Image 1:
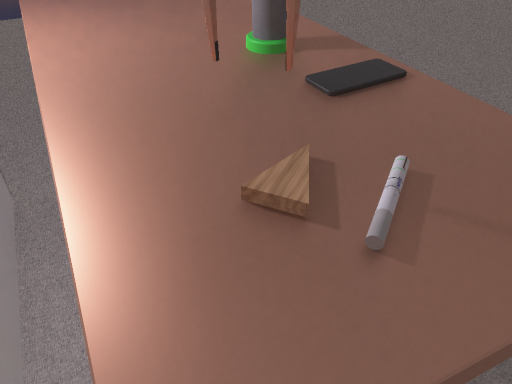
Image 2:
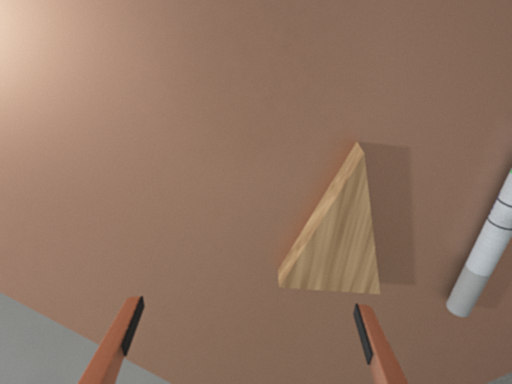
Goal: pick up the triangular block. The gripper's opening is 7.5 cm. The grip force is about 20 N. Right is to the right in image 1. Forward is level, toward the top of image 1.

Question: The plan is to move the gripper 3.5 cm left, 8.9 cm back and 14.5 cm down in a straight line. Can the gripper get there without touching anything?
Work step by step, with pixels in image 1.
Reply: Path of the gripper's tip: (251, 65) to (220, 231)
Height above the table: 10.9 cm to -3.7 cm
After 11.0 cm, a finger hits the triangular block at (266, 177).
Answer: No.
